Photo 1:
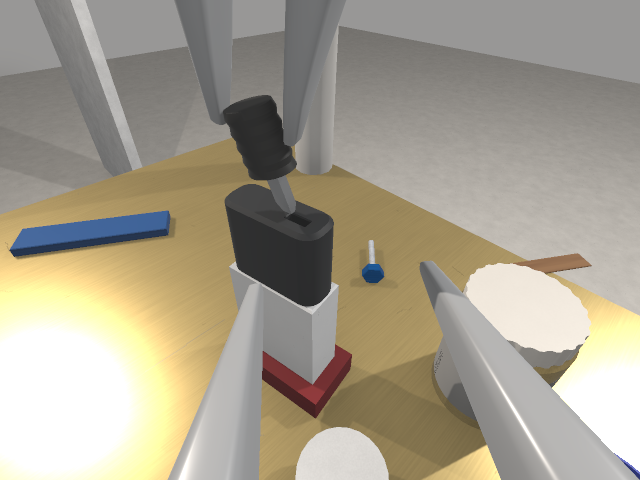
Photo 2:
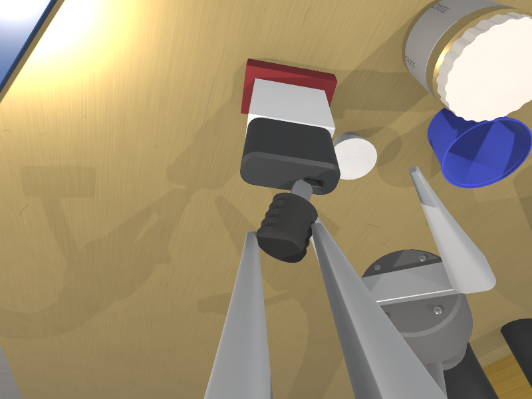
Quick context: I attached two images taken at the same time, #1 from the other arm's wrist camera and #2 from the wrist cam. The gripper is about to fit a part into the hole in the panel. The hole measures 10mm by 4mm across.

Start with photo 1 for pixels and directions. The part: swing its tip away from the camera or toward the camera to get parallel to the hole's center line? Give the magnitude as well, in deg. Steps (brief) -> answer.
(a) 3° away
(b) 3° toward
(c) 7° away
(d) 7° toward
If it were straight, the part would be seen about 55° from end-on
It's seen about 62° from end-on
Its rear end leans 62 - 55 = 7° away from the camera, so its tip points toward the camera
Answer: c
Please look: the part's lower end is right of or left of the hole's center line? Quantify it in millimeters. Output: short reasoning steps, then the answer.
Tip at (289, 211), hole at (297, 219)
Gap along the axis ≈ 1.9 mm
Pushed straight in, it lands at (289, 214)
Its miss has a component of 8.3 px left
Scale that way ≈ 2.51 px/mm
Offset = 8.3 / 2.51 = 3.3 mm
Answer: Left, 3.3 mm
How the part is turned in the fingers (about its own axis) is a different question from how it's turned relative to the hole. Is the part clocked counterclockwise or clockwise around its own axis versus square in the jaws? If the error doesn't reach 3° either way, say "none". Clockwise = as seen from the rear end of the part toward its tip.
Clockwise
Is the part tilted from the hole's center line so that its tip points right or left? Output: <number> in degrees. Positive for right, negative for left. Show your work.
Tip at (289, 211)
30 mm back along its center line: (261, 140)
If it were straight, that would be at (285, 139)
The difference has a component of 24.4 px left
At about 2.88 px/mm, that's 24.4 / 2.88 = 8.5 mm
Its rear end leans asin(8.5 / 30) = 16° that way, so its tip points right
Answer: 16
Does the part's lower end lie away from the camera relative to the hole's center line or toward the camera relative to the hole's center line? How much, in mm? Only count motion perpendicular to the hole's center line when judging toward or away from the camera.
Away, 3.2 mm
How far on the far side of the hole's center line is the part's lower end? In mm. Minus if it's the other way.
3.2
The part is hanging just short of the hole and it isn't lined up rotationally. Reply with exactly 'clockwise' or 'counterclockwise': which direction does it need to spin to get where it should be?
counterclockwise
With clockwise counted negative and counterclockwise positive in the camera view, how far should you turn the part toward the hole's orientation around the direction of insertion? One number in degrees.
+14°
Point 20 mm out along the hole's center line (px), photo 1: (296, 174)
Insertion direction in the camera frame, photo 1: [-0.01, 0.77, 0.64]
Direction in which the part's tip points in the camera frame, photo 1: [0.28, 0.78, 0.56]
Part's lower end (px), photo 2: (304, 183)
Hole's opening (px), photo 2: (313, 182)
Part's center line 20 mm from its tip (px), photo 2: (294, 210)
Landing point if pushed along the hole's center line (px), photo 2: (304, 181)
